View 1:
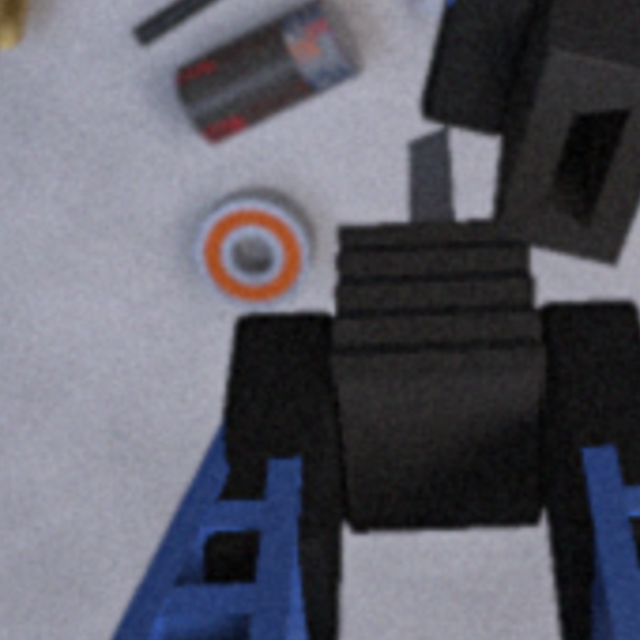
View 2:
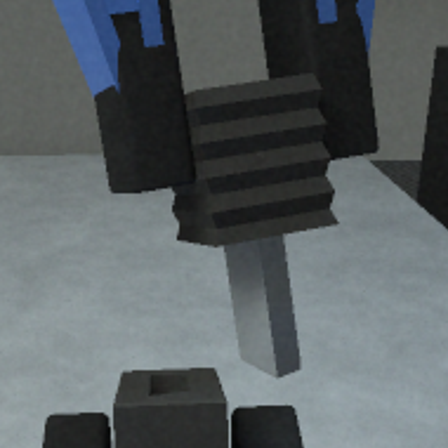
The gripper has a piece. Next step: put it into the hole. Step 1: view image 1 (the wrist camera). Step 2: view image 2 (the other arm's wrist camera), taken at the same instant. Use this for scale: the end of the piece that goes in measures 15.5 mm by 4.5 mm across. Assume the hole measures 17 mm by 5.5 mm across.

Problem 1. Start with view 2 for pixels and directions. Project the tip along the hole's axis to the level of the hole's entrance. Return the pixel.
(272, 371)
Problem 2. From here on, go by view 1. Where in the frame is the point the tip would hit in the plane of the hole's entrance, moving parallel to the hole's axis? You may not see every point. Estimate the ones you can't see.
(431, 178)
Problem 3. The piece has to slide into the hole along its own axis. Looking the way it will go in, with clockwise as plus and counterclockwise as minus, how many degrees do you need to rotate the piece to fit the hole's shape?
+15°
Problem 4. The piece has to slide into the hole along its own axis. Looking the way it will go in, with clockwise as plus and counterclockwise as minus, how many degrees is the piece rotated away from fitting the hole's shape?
-15°
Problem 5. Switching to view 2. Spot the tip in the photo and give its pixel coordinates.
(272, 366)
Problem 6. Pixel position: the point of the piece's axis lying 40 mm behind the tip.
(233, 93)
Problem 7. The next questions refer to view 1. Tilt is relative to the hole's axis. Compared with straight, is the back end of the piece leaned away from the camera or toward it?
Toward the camera
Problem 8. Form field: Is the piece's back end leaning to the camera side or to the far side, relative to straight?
The back end leans 3° to the camera side.
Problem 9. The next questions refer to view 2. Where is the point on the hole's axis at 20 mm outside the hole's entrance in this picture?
(163, 242)
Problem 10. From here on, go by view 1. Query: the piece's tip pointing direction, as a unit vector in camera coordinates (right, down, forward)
[0.00, -0.51, 0.86]
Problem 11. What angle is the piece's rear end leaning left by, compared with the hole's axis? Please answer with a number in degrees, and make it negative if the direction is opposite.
-7
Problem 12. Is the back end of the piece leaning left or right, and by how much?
Right, 7°
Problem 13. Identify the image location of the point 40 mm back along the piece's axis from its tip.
(441, 451)
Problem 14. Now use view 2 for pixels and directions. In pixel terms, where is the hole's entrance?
(169, 383)
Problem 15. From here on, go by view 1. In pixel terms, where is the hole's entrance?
(584, 164)
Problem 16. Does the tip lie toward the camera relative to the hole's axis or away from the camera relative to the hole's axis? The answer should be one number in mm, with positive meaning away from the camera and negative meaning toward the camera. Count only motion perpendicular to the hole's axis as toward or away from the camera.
4
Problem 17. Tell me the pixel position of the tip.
(430, 182)
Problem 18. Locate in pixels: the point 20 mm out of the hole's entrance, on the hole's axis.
(580, 289)
